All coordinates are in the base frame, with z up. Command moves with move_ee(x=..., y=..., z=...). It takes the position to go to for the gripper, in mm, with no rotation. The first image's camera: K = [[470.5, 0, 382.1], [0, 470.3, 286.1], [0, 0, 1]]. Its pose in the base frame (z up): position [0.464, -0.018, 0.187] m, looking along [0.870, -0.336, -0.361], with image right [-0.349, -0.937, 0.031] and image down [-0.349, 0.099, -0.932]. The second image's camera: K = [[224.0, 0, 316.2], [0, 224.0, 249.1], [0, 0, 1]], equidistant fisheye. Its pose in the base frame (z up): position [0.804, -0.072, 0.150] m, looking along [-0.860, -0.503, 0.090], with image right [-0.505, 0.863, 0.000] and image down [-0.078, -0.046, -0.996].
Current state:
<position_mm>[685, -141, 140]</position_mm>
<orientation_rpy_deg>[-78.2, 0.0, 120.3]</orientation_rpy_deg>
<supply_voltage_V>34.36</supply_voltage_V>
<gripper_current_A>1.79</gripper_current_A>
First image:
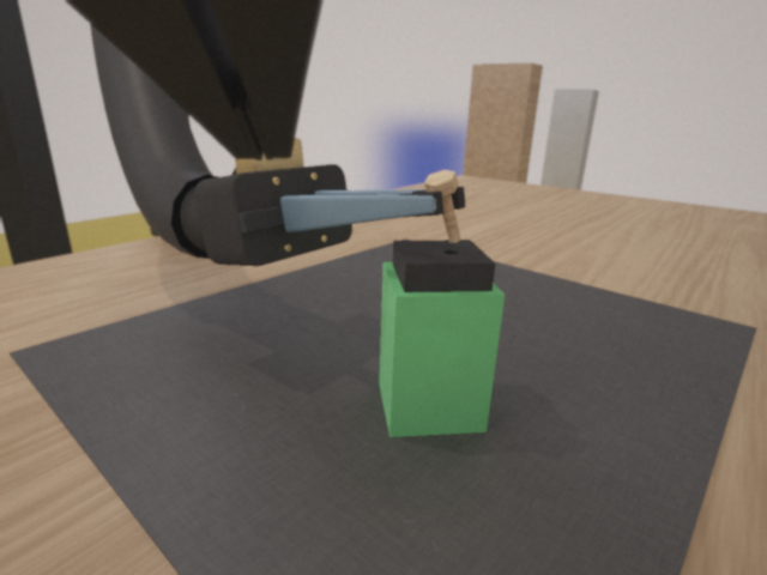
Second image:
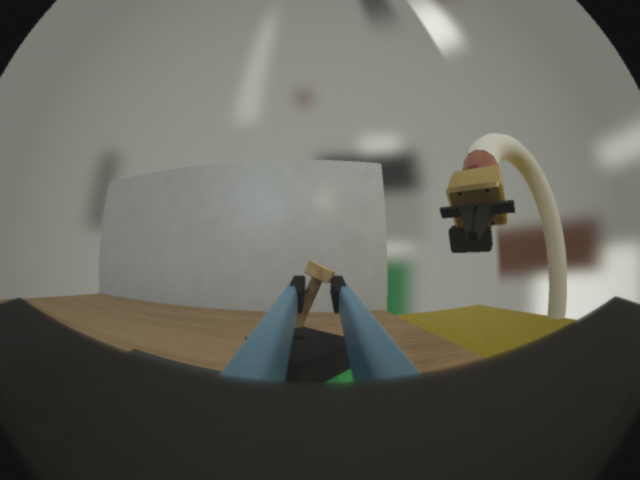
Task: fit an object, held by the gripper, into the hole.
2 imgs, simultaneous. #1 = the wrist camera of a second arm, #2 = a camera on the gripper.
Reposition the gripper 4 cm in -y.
move_ee(x=685, y=-181, z=140)
